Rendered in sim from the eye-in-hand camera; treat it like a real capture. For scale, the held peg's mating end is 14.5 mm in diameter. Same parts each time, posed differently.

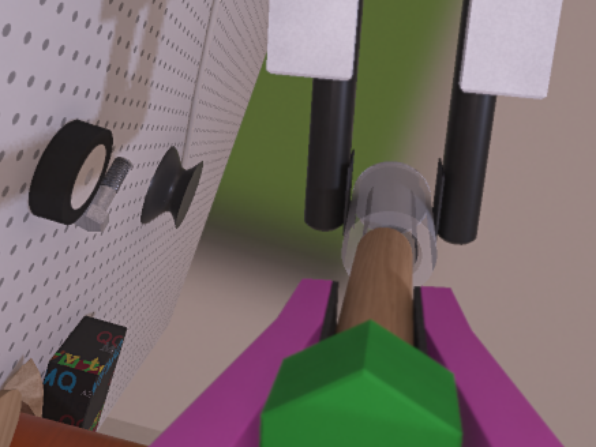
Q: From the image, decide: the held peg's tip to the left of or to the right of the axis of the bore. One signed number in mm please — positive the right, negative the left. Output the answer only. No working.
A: -1

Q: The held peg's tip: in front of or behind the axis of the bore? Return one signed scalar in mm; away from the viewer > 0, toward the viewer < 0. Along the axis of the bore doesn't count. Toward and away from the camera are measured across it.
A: -2
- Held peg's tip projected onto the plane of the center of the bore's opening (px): [384, 247]

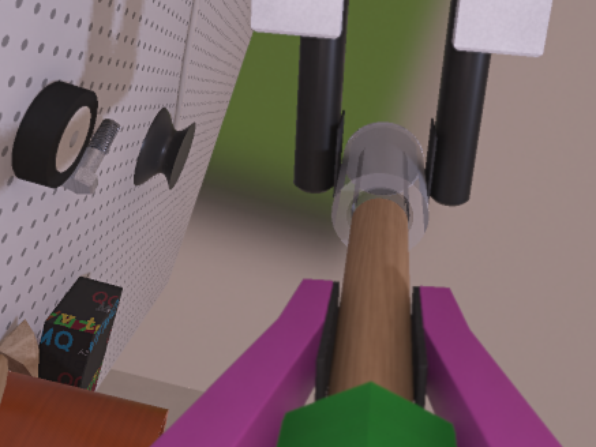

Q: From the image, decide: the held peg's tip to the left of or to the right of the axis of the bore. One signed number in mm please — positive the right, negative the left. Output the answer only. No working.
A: 0

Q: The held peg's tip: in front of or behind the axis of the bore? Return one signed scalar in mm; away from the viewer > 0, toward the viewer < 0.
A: 0
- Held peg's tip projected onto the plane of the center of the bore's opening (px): [379, 217]

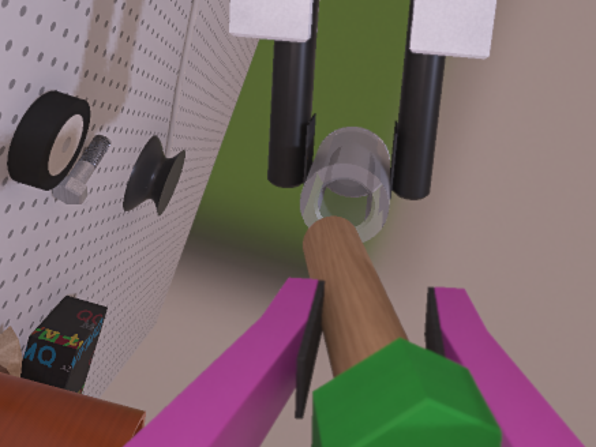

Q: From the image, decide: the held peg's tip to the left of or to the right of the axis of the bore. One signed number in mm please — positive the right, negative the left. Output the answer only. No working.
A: -1

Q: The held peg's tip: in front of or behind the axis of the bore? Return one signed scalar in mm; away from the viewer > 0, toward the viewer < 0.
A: 3
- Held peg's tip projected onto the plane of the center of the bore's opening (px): [337, 213]

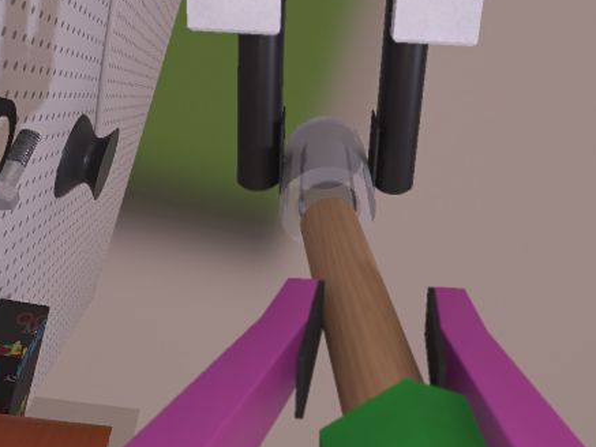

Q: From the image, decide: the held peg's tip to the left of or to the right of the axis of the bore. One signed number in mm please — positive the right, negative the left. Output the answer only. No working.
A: 0

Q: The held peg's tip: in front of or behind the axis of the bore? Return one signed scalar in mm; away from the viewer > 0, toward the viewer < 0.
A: 0
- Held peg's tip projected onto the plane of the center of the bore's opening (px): [328, 210]

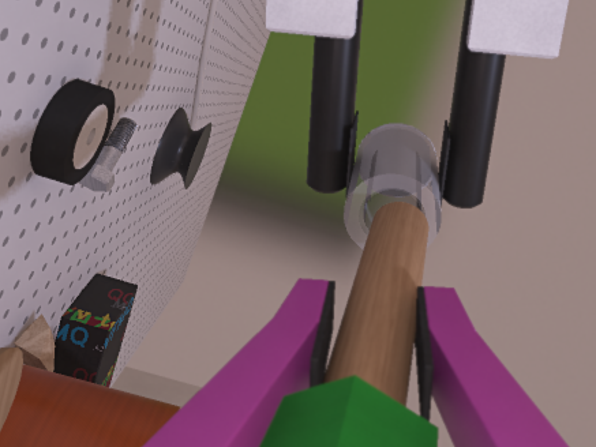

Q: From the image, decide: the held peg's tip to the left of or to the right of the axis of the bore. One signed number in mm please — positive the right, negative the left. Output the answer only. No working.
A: 2

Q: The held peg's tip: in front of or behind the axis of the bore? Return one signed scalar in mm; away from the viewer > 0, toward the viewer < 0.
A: 1
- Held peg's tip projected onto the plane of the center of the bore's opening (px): [400, 221]

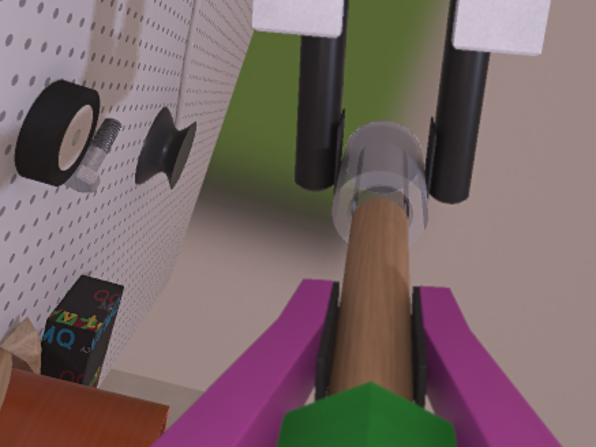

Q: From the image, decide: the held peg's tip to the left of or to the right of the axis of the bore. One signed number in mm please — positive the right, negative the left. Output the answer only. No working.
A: 0

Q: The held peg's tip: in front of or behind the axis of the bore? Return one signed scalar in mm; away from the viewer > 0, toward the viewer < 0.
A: 0
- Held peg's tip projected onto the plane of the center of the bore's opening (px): [380, 214]

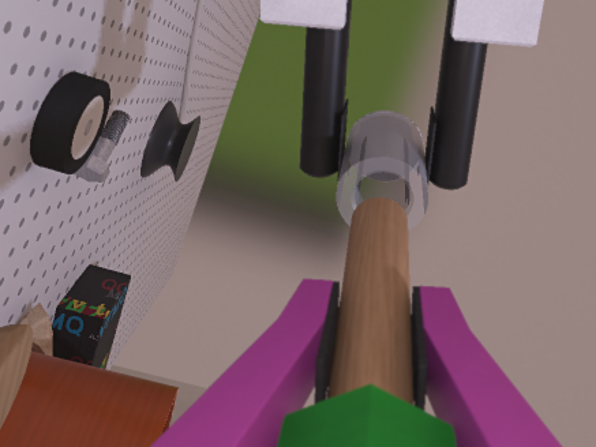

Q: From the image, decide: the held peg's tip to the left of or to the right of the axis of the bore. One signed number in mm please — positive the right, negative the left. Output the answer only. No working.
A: 0

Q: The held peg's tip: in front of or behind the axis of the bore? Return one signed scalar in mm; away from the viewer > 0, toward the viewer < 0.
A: 0
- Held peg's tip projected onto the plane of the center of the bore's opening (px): [380, 198]
